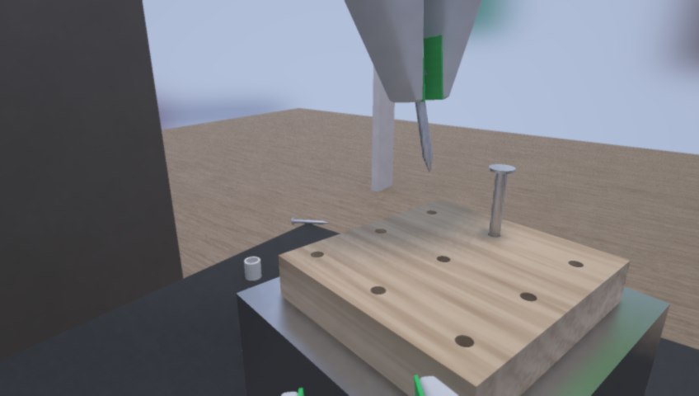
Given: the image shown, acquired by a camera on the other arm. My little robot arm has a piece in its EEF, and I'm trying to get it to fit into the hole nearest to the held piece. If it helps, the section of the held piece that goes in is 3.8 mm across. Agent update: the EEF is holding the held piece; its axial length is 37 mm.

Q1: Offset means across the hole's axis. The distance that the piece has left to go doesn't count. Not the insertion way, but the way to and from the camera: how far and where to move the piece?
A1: 3.7 mm farther from the camera
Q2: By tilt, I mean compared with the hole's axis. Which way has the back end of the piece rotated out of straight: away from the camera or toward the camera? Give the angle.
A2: Away from the camera, 13°
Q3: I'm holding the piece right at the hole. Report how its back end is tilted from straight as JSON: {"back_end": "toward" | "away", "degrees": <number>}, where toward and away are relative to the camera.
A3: {"back_end": "away", "degrees": 13}
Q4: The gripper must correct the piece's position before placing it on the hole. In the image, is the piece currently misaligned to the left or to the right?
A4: To the left
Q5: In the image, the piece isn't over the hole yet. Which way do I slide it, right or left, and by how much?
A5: Right, 1.7 mm
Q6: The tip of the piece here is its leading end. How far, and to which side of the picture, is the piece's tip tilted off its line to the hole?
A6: 11° to the right
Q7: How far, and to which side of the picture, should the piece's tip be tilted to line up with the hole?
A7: 11° to the left
